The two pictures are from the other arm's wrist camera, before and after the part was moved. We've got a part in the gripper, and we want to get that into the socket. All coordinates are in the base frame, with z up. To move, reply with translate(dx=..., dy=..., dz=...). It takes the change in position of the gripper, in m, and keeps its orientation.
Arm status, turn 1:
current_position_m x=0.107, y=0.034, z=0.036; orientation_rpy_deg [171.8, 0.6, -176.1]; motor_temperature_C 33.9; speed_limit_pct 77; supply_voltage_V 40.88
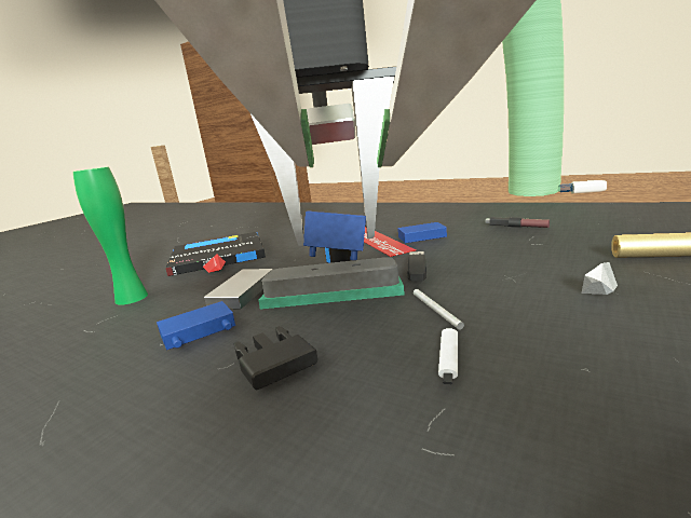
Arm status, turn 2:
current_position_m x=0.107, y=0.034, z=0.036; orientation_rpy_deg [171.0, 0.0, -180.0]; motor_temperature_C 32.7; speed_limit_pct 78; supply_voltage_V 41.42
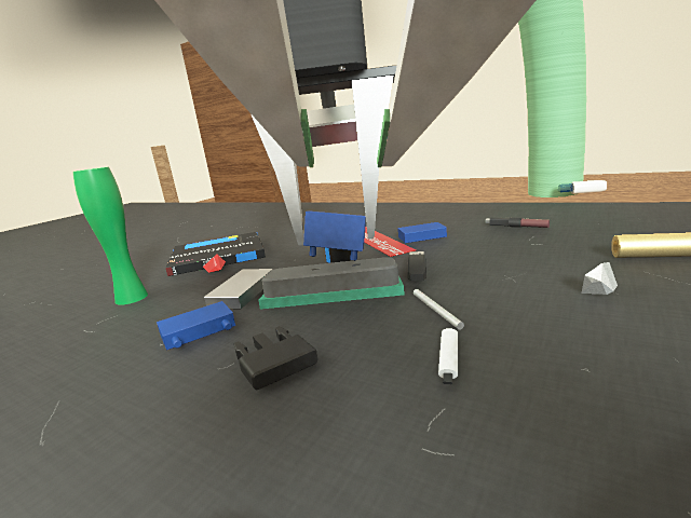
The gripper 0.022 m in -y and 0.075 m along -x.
translate(dx=-0.075, dy=-0.022, dz=0.000)
